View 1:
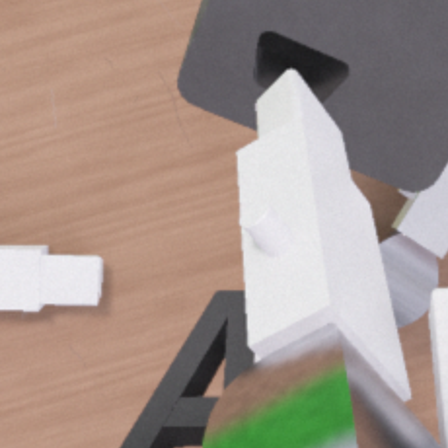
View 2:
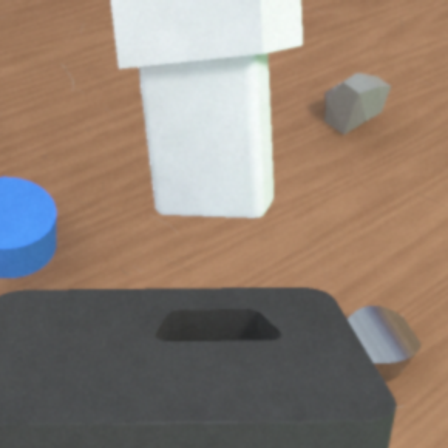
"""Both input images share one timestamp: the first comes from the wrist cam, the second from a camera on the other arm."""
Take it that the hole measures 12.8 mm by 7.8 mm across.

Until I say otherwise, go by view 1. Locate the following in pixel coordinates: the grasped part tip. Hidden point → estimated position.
[295, 113]
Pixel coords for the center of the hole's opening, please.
[296, 72]
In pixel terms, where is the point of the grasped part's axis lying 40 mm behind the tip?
[333, 376]
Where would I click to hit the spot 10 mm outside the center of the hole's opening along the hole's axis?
[295, 105]
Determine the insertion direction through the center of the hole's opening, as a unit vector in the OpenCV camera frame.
[-0.01, -0.47, 0.88]
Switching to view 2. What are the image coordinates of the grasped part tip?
[220, 207]
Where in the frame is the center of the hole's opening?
[216, 324]
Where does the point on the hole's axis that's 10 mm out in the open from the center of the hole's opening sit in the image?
[219, 230]
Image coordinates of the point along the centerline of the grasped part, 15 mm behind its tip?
[207, 33]
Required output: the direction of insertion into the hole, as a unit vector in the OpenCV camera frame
[0.01, 0.88, 0.48]
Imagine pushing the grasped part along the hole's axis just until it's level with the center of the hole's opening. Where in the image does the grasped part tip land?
[216, 324]
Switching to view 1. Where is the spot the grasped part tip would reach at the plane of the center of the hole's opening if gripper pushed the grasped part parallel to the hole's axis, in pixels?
[296, 71]
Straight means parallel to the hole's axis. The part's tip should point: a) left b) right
b
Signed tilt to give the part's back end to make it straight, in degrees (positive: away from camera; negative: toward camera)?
-5°
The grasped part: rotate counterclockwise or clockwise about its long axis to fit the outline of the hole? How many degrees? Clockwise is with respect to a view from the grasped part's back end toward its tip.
Counterclockwise, 33°
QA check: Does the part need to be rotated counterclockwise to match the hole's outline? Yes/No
Yes
